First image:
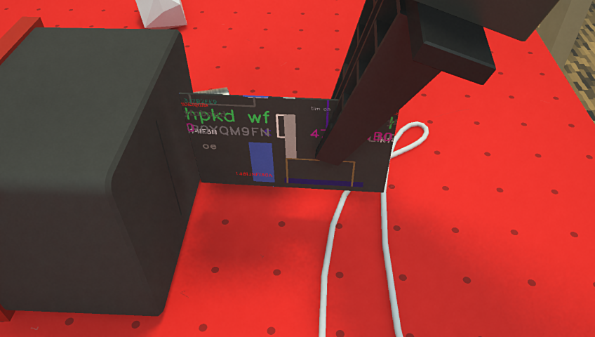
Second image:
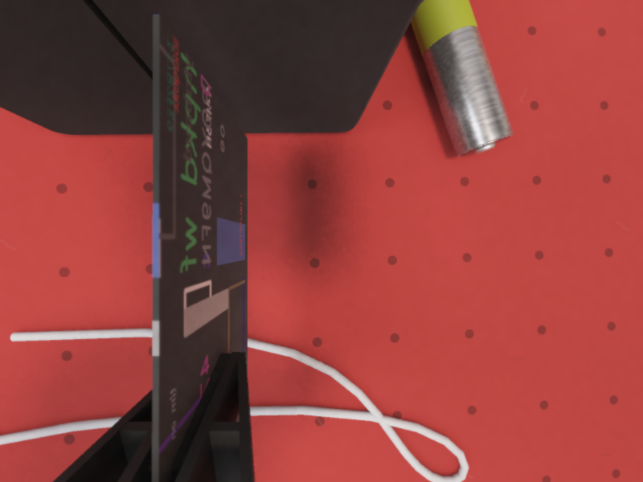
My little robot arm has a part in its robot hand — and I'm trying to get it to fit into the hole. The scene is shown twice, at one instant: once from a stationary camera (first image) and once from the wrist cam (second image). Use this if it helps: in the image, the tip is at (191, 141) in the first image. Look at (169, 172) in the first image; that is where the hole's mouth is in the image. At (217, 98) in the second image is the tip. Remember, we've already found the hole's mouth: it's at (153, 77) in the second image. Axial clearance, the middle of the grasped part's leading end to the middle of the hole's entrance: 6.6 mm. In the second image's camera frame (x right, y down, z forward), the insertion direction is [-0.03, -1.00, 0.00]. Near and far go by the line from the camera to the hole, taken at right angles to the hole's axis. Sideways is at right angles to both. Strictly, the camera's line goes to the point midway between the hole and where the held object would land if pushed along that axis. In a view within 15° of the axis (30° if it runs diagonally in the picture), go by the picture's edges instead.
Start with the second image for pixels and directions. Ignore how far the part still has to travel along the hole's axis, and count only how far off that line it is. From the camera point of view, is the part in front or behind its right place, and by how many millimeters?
In front, 8.5 mm

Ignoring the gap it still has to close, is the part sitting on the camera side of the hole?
Yes

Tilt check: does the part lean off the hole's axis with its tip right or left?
right

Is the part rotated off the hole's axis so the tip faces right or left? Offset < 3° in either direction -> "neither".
neither

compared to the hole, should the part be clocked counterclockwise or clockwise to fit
clockwise

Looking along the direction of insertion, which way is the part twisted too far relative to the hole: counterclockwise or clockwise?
counterclockwise

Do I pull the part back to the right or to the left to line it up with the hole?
left

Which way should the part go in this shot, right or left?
It should go left.
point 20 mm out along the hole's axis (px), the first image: (217, 173)
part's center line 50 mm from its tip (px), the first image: (306, 147)
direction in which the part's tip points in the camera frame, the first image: [-1.00, -0.05, 0.07]
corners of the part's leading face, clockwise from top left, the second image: (157, 20), (164, 20), (246, 136), (243, 136)
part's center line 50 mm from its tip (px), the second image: (217, 334)
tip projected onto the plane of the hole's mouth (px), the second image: (216, 67)
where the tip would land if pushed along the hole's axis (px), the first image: (176, 141)

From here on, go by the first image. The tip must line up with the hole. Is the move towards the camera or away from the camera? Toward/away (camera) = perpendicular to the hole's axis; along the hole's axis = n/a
towards

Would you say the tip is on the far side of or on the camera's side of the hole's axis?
far side

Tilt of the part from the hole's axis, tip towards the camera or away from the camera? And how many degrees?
away, 1°

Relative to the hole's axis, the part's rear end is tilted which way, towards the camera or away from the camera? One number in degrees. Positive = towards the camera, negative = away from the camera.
+1
